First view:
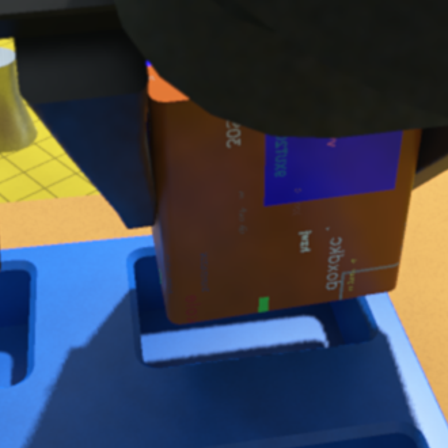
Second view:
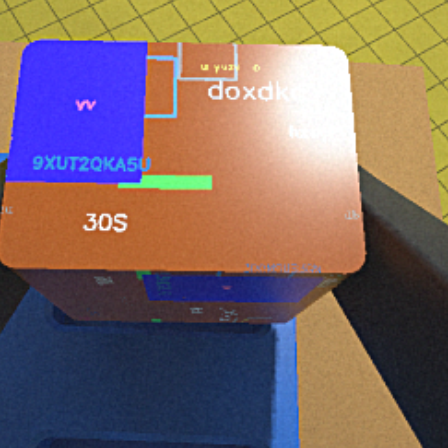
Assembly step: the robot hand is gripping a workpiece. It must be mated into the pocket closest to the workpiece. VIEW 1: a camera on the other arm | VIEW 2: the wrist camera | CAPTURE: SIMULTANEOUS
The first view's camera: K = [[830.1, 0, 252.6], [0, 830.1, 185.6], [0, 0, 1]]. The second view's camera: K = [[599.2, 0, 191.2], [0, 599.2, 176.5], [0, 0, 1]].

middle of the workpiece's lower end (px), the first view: (268,251)
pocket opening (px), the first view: (246,292)
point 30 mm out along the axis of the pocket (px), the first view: (249,201)
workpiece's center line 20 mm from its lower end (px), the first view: (270,189)
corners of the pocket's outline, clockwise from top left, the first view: (131,252), (331,232), (374,336), (144,364)
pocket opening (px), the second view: (162,253)
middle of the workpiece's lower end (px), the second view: (182,242)
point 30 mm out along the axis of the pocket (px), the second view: (162,218)
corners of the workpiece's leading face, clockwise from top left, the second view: (78,167), (287,171), (295,323), (65,320)
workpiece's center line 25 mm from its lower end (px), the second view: (182,213)
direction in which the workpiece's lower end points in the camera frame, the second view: [-0.02, 0.35, 0.93]
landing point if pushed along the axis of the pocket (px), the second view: (180,256)
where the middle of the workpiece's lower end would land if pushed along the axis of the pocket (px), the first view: (266,292)

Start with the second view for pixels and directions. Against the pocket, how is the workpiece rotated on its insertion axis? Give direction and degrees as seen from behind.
Anticlockwise 2°

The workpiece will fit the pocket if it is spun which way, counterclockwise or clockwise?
clockwise

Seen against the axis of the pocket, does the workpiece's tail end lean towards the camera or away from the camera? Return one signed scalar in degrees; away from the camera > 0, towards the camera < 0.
-2

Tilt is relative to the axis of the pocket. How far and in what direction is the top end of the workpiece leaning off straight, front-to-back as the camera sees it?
2° toward the camera

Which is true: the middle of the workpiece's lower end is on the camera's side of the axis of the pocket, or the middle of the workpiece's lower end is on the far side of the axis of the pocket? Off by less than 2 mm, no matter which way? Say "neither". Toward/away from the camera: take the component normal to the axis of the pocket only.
neither

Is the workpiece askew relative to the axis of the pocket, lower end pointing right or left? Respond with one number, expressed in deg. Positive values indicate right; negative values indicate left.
2

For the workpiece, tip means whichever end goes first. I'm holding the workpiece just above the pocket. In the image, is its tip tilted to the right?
Yes

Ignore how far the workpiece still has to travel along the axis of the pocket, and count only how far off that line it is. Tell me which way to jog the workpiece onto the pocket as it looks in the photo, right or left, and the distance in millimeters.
Left, 5.1 millimeters

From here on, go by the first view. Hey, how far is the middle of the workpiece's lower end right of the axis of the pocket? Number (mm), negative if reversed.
5.1

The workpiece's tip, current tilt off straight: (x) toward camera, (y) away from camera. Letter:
y

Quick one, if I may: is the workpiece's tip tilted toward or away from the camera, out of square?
Away
